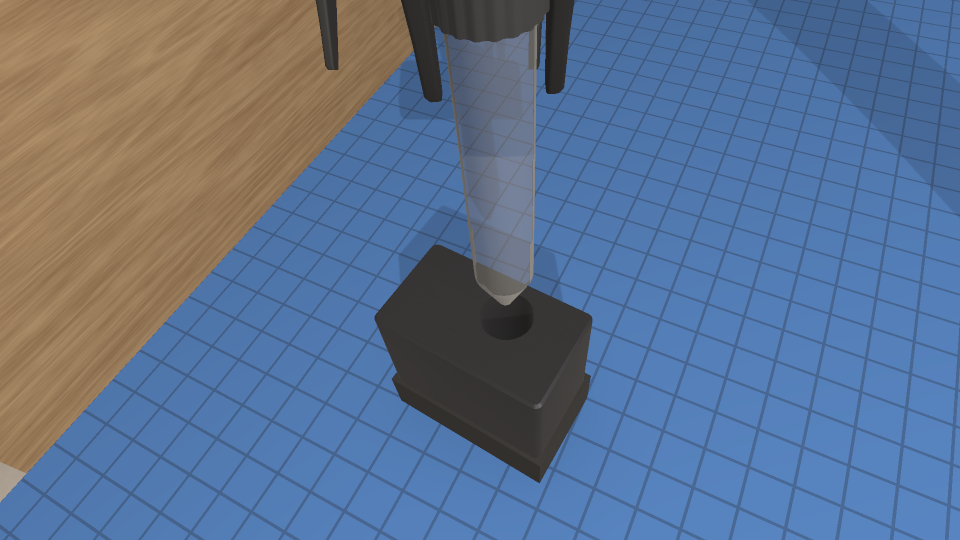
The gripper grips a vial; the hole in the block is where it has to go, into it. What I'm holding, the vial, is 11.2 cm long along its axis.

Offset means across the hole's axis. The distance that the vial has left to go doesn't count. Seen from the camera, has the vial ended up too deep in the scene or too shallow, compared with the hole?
Too shallow
